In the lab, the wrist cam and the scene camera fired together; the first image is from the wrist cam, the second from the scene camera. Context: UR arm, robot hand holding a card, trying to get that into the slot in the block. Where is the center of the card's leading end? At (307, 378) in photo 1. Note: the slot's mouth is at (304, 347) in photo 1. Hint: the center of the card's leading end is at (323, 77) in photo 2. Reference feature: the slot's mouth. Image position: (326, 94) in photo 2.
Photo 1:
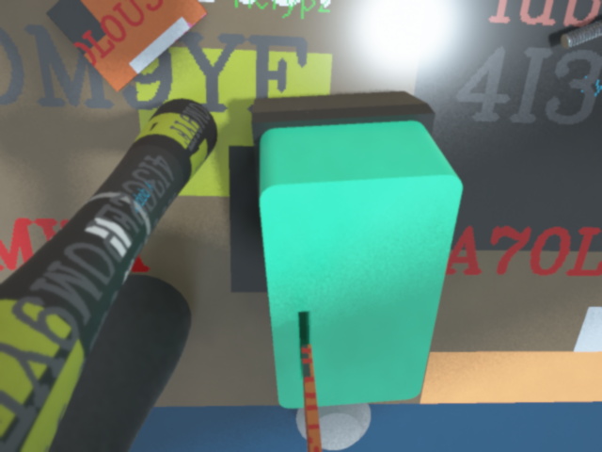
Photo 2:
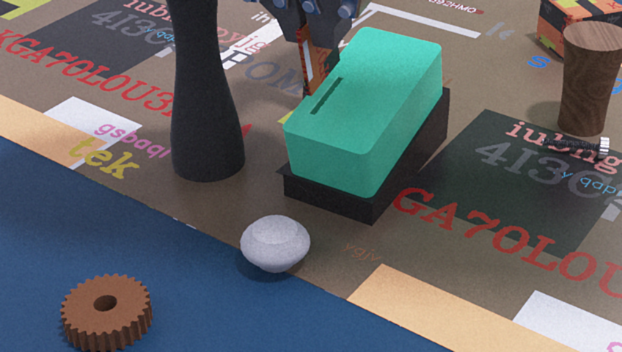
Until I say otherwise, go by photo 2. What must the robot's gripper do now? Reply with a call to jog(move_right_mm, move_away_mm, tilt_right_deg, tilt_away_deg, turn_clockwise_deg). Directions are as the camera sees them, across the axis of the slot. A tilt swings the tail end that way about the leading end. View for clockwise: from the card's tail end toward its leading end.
jog(0.0, -0.2, 0, 0, 0)
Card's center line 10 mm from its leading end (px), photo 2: (320, 58)
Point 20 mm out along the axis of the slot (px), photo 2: (320, 56)
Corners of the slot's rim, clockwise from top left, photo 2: (338, 76), (343, 77), (314, 114), (309, 112)
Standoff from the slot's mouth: 9 mm
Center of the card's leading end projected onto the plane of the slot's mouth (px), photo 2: (326, 94)
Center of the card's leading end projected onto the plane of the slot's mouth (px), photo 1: (304, 347)
